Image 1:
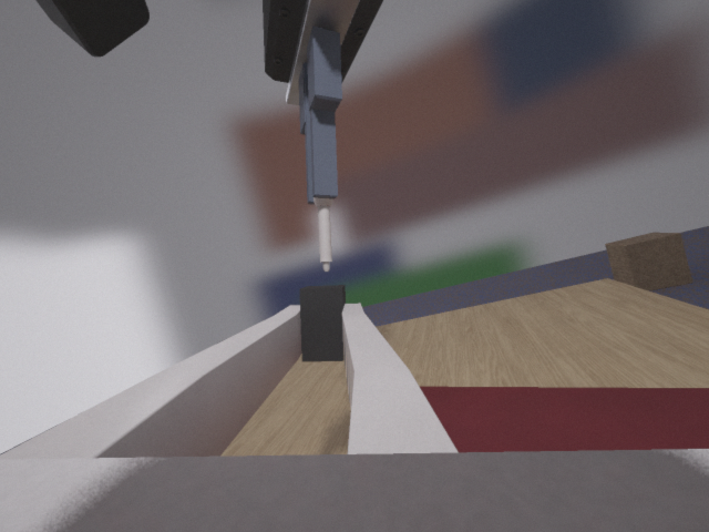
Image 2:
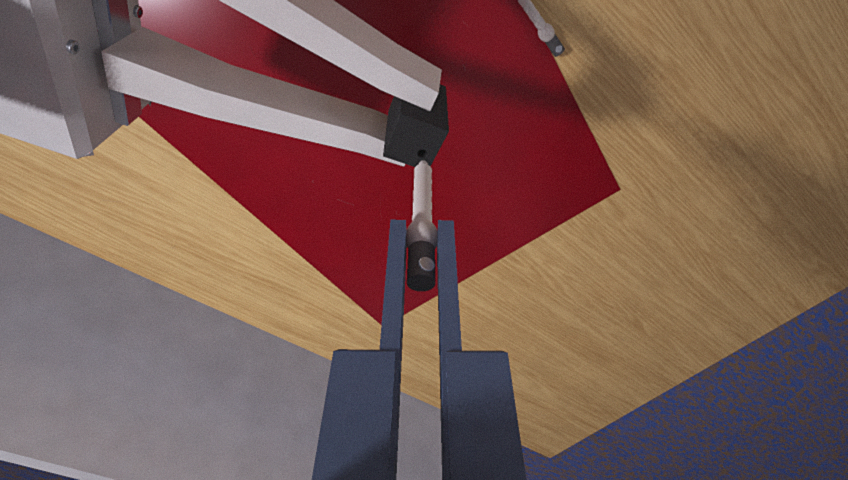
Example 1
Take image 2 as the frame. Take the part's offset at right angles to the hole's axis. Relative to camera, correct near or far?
Far
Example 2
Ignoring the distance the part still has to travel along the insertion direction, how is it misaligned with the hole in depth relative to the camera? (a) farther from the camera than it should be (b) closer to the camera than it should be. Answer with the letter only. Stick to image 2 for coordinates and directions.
b
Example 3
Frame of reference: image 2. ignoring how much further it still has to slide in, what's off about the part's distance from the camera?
it's too close
